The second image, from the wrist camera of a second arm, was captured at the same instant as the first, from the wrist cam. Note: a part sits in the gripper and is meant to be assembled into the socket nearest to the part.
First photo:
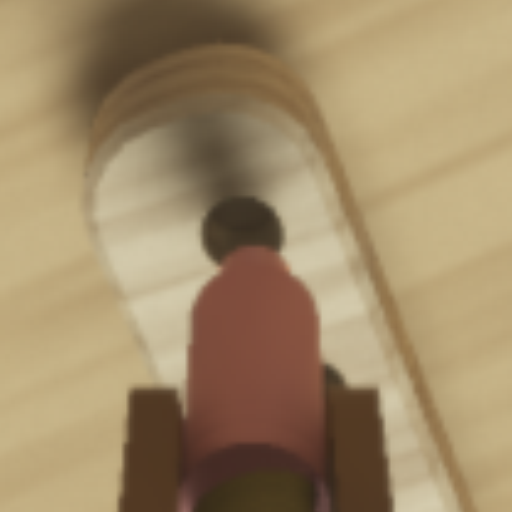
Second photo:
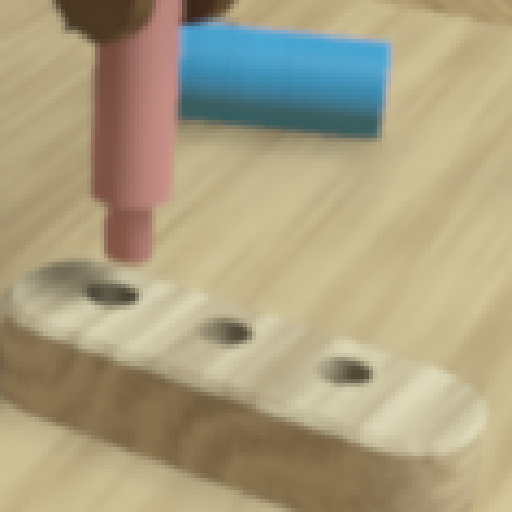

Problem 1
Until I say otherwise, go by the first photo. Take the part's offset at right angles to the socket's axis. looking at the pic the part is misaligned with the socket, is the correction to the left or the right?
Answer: to the left

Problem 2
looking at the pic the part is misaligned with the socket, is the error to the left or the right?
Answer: to the right

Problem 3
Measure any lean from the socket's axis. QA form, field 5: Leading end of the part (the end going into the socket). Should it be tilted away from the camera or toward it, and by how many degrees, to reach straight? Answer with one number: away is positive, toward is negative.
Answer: -2°

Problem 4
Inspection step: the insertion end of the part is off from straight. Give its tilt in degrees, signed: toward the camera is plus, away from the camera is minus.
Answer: -2°

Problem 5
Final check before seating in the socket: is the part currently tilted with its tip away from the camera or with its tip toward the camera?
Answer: It is tilted with its tip 2° away from the camera.

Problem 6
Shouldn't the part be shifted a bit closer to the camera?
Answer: Yes

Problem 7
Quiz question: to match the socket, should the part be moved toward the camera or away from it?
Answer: Toward it

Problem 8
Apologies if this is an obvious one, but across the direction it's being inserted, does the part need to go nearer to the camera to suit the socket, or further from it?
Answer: nearer
